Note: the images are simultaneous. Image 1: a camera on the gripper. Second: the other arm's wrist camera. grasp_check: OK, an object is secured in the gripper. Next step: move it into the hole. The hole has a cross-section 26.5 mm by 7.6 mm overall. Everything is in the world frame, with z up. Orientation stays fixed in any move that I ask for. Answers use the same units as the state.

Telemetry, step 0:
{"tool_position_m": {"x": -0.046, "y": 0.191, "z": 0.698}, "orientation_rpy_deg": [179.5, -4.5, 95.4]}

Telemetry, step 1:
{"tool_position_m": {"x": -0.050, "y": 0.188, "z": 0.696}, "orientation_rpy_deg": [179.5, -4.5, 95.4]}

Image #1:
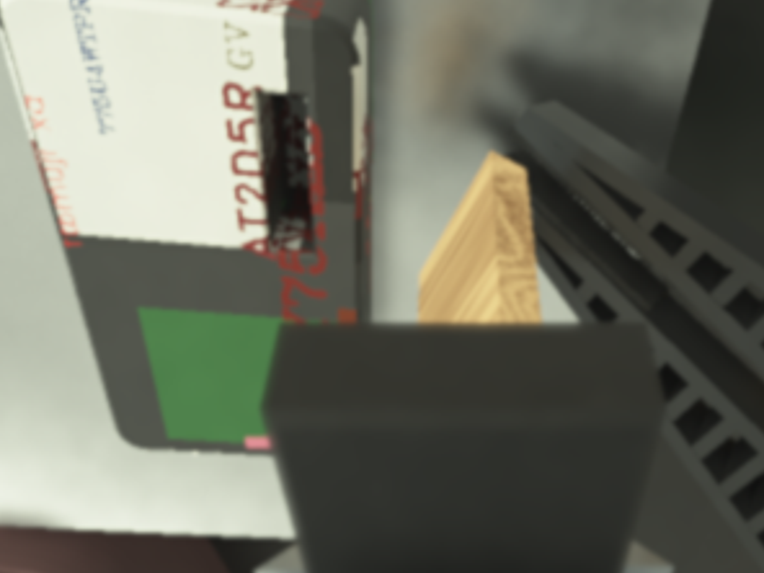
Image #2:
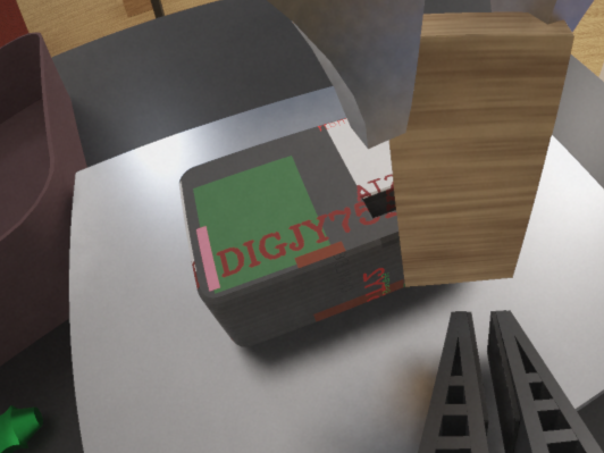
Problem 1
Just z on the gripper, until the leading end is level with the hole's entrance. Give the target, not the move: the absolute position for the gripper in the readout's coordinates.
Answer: {"x": -0.050, "y": 0.188, "z": 0.692}
